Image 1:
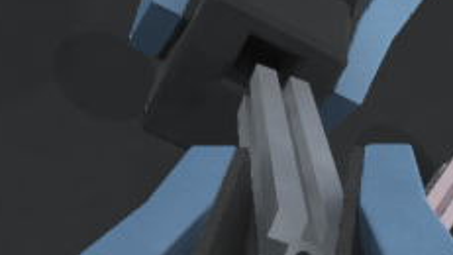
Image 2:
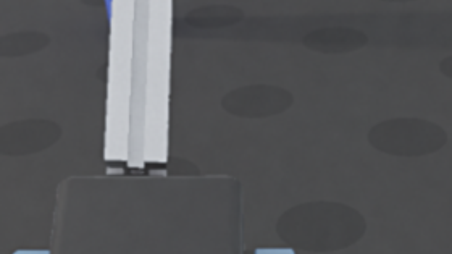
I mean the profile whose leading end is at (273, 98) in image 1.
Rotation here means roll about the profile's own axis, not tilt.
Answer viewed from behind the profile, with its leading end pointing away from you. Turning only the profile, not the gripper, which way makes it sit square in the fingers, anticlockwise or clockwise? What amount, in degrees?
24° anticlockwise
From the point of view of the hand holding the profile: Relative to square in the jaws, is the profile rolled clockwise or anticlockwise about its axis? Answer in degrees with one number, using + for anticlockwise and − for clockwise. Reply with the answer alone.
-24
